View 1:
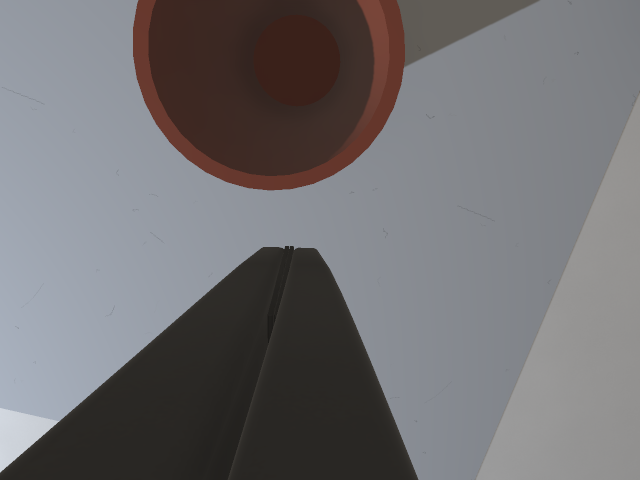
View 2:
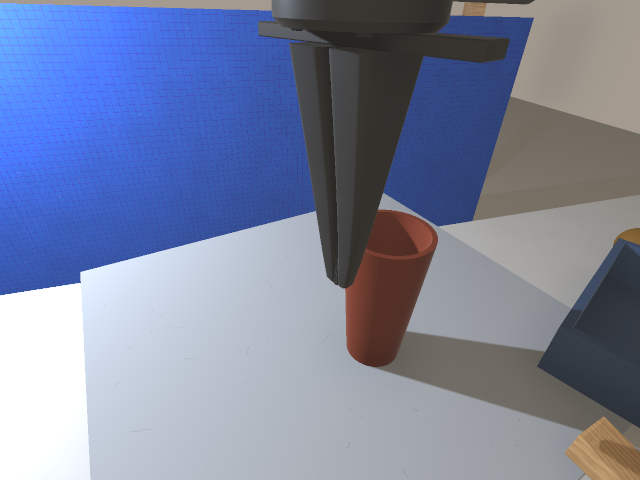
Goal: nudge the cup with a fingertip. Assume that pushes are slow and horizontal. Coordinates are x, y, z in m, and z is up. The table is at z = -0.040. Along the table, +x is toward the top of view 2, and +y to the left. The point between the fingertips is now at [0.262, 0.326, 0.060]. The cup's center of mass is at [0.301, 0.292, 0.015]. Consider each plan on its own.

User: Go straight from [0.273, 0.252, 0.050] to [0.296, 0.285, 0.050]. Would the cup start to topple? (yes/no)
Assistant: yes

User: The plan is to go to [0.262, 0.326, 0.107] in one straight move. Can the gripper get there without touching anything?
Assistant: Yes

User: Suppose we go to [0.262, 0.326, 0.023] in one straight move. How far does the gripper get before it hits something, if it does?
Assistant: All the way
